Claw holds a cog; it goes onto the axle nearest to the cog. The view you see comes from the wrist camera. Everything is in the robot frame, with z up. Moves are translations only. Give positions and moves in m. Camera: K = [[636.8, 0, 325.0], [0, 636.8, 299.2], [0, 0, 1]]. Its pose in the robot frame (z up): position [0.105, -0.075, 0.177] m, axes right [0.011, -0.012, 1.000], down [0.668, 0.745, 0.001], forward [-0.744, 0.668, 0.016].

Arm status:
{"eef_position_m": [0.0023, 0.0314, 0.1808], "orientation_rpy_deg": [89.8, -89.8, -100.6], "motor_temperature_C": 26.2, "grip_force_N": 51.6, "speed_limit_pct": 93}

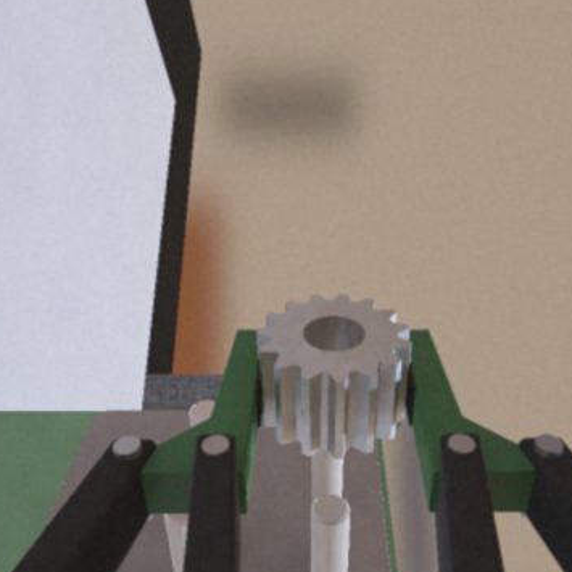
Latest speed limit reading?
93%
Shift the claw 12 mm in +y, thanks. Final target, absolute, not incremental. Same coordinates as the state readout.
[0.0023, 0.0434, 0.1808]
